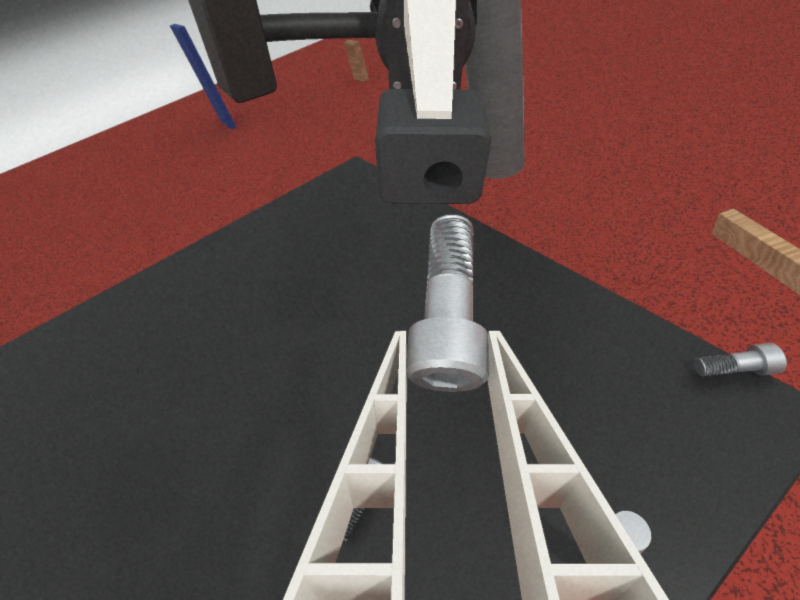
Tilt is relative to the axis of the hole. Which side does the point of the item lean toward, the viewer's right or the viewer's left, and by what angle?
The viewer's right, 6°

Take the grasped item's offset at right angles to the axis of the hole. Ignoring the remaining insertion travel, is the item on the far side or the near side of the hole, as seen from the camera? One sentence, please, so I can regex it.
It is on the far side.

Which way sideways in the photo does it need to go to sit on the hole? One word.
left

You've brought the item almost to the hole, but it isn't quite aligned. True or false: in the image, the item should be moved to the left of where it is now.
True

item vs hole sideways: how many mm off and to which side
2 mm, right

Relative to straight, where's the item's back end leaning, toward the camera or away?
It's leaning away from the camera.

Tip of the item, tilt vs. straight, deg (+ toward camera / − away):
8°

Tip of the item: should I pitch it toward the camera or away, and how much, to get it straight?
Away, 8°
